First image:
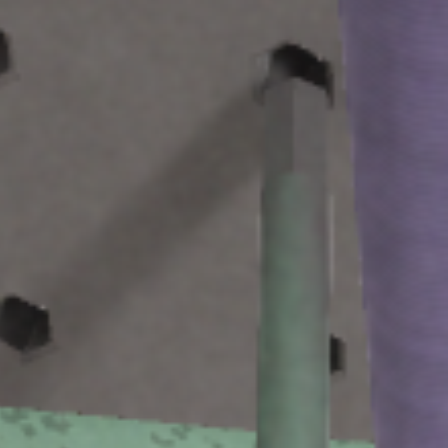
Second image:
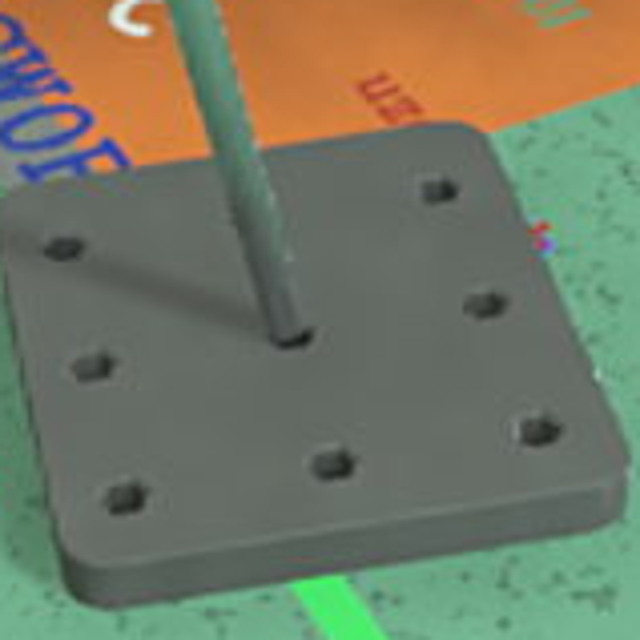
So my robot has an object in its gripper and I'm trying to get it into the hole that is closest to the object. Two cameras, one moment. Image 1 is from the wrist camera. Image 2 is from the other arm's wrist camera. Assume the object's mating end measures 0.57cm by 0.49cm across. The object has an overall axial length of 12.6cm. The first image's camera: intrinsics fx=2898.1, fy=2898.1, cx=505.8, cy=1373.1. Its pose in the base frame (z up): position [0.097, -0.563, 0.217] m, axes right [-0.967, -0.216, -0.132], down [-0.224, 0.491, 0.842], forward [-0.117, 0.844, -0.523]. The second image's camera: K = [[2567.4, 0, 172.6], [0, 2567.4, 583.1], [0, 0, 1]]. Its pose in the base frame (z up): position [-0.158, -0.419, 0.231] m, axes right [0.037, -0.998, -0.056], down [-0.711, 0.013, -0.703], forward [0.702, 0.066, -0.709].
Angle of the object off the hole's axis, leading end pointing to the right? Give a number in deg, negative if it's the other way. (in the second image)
10
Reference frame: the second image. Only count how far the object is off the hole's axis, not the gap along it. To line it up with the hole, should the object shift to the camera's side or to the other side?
the other side
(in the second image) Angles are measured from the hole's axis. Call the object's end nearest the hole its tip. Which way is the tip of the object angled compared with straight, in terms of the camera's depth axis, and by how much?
Away from the camera, 11°
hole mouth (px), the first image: (292, 82)
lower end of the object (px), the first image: (296, 100)
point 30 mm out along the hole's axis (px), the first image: (224, 324)
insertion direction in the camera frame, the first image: [0.13, -0.84, 0.52]
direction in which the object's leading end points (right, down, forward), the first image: [-0.02, -0.94, 0.35]
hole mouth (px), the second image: (289, 333)
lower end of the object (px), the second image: (288, 325)
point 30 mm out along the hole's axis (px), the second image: (283, 149)
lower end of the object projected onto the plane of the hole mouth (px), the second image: (288, 336)
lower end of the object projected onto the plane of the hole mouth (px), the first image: (301, 86)
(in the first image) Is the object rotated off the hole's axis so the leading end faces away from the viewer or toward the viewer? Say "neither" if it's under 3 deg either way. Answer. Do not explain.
toward
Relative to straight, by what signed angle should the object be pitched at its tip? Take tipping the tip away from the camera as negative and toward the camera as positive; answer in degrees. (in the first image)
-9°
